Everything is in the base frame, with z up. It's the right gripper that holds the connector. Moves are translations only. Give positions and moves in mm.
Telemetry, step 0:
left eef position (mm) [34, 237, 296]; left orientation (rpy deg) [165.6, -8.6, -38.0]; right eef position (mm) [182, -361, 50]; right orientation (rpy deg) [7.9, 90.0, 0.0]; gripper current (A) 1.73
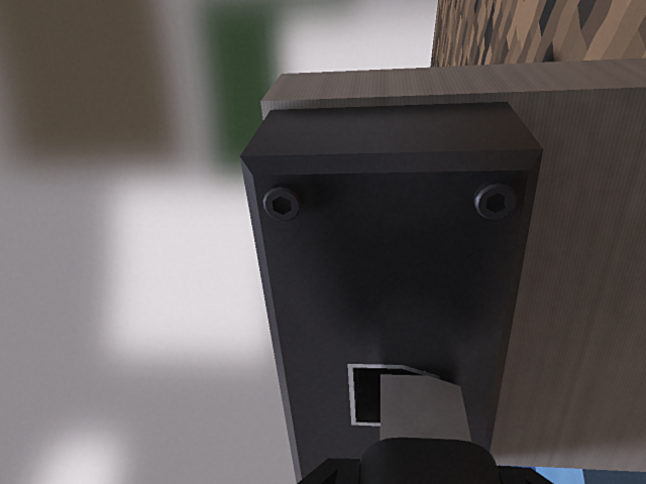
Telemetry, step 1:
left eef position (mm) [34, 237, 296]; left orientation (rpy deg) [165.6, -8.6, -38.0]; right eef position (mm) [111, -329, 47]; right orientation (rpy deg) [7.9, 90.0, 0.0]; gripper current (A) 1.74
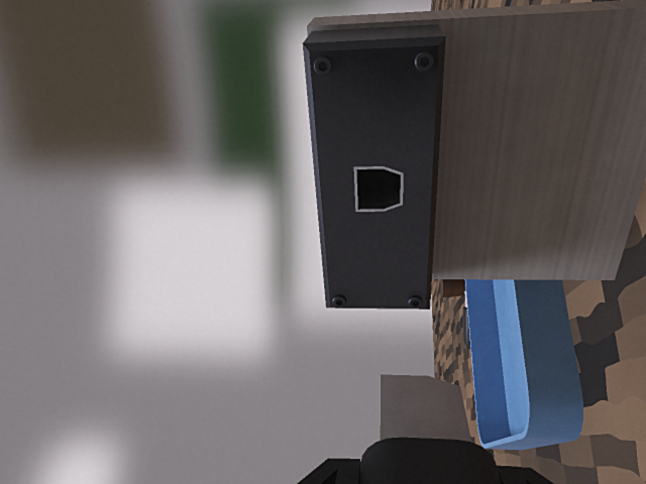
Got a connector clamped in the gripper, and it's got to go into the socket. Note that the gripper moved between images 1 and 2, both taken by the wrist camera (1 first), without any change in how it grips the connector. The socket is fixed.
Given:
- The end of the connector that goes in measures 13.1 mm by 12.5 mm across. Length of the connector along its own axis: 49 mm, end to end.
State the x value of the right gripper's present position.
111 mm
